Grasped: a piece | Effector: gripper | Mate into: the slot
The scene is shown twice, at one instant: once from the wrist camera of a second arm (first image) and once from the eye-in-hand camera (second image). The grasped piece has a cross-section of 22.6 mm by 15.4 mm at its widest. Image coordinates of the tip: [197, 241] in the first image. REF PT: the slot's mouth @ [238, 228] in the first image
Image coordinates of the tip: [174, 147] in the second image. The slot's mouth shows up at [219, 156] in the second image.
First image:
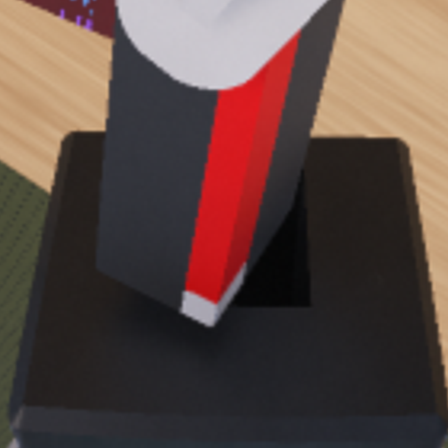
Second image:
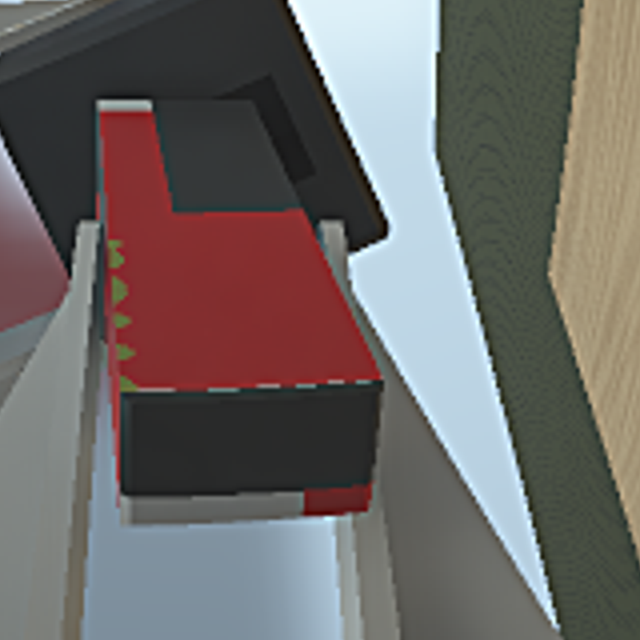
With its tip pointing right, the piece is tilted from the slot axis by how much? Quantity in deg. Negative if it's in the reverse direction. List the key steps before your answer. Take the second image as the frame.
Tip at [174, 147]
50 mm back along its center line: [212, 306]
If it were straight, that would be at [169, 267]
The difference has a component of 41.7 px right
At about 9.23 px/mm, that's 41.7 / 9.23 = 4.5 mm
Its back end leans asin(4.5 / 50) = 5° that way, so its tip points left
Answer: -5

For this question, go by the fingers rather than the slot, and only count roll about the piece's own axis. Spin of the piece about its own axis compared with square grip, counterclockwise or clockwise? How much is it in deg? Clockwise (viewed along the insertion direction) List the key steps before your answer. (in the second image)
Across its tip, its midline runs from [102, 147] to [244, 146]
Square in the fingers, that would run from [102, 149] to [244, 144]
So it's rolled about 2° clockwise
Answer: 2° clockwise

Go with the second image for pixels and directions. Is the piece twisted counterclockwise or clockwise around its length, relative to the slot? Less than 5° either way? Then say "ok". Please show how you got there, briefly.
Across its tip, its midline runs from [102, 147] to [244, 146]
Matched to the slot, that would run from [109, 174] to [239, 118]
So it's rolled about 25° clockwise
Answer: clockwise

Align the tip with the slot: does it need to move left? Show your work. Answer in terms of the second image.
Tip at [174, 147], slot at [219, 156]
Gap along the axis ≈ 3.4 mm
Pushed straight in, it lands at [174, 141]
Its miss has a component of 44.2 px left
Scale that way ≈ 6.61 px/mm
Offset = 44.2 / 6.61 = 6.7 mm
Answer: no

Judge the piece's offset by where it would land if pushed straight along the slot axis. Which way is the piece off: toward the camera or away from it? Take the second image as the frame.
Toward the camera, 2.7 mm.

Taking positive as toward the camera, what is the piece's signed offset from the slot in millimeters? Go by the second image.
+2.7 mm

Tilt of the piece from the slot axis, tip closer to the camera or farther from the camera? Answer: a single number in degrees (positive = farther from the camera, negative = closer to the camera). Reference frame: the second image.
-6
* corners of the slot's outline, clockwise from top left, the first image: [175, 158], [303, 160], [311, 307], [163, 304]
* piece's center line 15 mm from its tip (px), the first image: [213, 153]
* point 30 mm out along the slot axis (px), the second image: [225, 220]
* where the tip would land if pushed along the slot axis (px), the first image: [198, 258]
